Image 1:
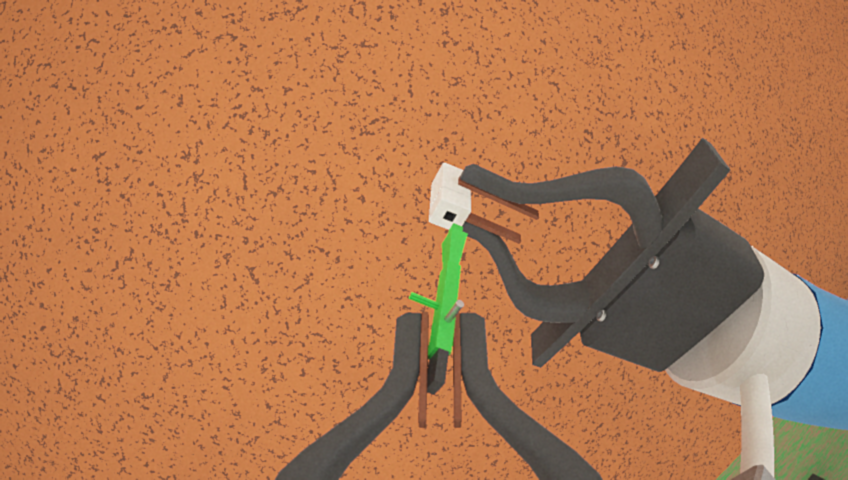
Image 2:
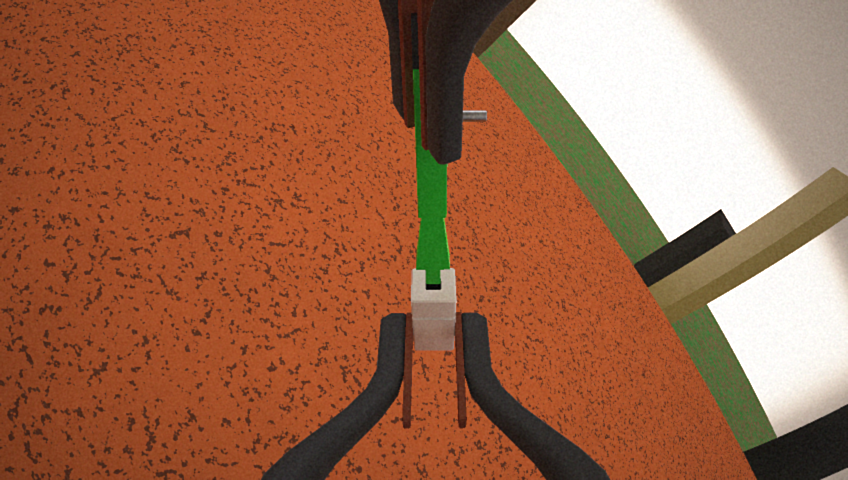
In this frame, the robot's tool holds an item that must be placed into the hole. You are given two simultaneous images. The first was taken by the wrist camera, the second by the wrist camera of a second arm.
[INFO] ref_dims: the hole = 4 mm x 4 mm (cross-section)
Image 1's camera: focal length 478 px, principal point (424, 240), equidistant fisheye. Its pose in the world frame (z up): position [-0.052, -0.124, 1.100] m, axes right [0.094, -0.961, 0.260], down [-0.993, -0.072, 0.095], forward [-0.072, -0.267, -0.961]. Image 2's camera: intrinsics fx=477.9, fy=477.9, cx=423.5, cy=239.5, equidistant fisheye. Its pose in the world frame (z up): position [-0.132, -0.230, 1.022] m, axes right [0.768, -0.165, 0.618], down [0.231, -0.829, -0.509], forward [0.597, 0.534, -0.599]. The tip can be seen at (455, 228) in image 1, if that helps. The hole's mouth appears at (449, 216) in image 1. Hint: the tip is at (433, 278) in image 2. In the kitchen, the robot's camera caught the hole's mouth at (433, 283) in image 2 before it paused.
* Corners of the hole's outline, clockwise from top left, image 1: (446, 210), (457, 214), (452, 222), (441, 218)
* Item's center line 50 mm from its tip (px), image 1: (440, 346)
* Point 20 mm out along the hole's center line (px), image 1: (448, 256)
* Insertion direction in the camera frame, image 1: [0.06, -0.66, 0.75]
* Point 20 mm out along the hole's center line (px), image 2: (432, 226)
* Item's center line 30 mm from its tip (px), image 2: (431, 174)
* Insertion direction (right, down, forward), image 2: [0.02, 0.71, 0.71]
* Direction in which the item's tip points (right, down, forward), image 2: [0.02, 0.76, 0.65]
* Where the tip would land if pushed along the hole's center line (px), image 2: (433, 291)
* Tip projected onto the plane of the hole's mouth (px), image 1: (455, 219)
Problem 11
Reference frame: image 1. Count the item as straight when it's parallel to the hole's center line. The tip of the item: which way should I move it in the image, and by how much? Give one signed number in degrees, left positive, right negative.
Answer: 4°
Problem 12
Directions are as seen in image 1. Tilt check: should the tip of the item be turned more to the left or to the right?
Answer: left
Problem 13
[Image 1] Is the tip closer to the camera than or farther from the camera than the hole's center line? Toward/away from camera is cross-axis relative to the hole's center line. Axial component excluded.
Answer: Farther
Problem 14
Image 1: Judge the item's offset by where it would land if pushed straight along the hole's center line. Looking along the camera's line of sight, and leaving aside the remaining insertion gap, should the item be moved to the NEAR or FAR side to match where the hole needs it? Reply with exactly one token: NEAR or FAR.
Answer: NEAR
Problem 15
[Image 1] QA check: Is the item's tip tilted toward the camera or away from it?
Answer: The tip is tilted 2° away from the camera.
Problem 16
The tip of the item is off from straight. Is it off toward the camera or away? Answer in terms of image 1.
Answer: away
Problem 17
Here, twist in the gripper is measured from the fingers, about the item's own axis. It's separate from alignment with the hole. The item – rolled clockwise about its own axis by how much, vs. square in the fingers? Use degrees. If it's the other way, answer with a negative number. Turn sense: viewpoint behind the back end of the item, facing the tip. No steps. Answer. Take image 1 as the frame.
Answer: 25
